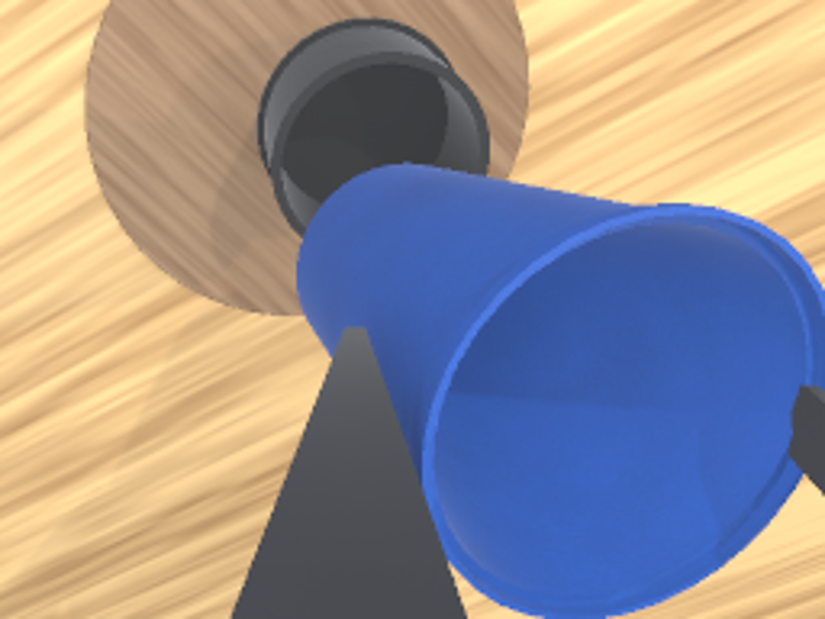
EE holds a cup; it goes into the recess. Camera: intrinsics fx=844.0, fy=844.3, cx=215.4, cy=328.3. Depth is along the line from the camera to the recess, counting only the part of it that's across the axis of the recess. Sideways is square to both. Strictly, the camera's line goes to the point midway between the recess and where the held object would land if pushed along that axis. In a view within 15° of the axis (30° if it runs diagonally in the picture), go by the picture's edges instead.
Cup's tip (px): [395, 267]
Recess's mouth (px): [380, 164]
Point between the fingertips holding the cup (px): [540, 346]
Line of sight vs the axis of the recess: 21 degrees
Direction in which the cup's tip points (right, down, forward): [-0.19, -0.33, 0.92]
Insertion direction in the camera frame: [0.00, -0.49, 0.87]
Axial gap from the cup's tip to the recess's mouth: 32.7 mm
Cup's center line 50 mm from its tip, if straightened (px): [452, 396]
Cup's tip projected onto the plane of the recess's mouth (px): [370, 211]

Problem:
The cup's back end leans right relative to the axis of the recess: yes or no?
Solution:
Yes

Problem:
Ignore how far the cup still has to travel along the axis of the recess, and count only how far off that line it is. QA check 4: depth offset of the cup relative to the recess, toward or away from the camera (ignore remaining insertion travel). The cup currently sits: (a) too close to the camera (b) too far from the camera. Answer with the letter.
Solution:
b

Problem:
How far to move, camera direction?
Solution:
10.1 mm toward the camera.

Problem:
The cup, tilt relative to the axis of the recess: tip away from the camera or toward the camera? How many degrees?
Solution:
Away, 3 degrees
